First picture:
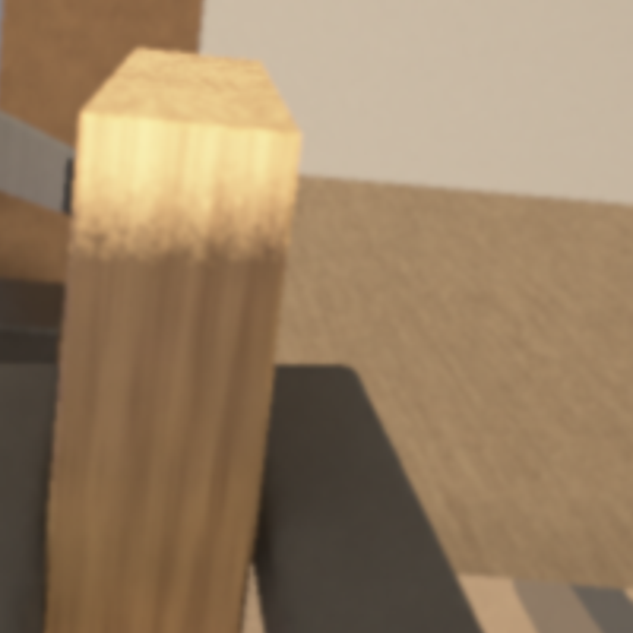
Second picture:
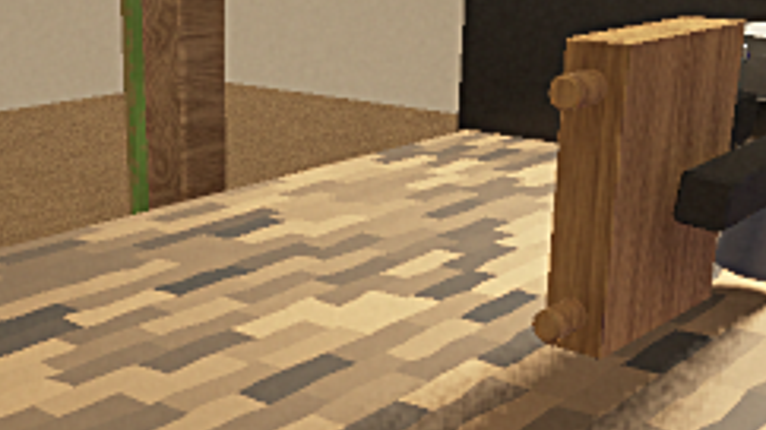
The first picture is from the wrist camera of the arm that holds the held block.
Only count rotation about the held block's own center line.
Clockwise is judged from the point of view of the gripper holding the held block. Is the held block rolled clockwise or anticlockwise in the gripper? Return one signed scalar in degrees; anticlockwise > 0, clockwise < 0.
-5.2
